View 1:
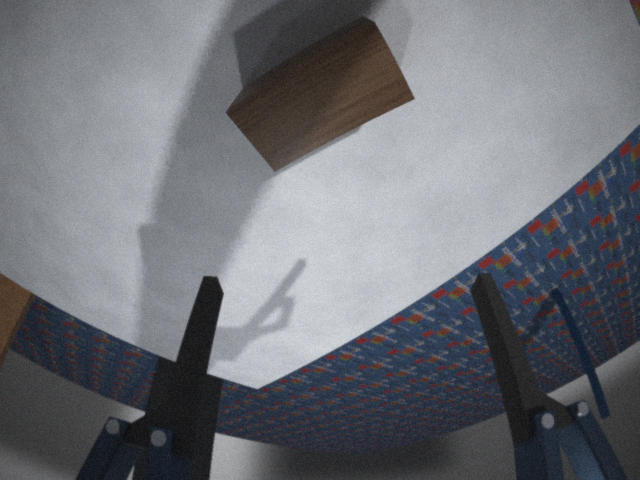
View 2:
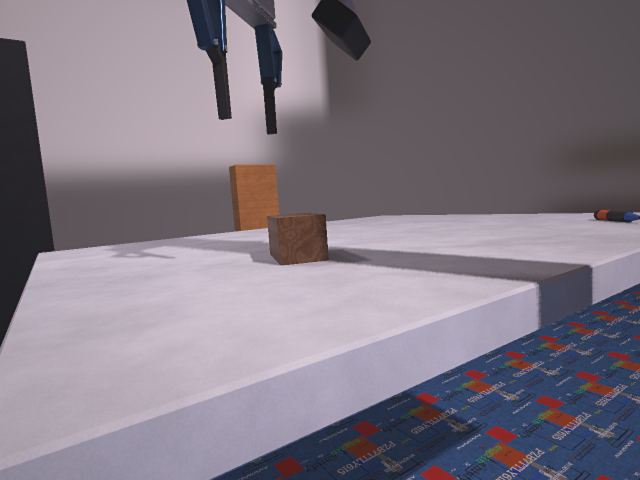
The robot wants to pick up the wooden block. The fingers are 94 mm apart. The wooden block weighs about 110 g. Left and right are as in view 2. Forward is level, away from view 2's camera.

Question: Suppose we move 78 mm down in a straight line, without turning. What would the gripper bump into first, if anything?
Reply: Nothing
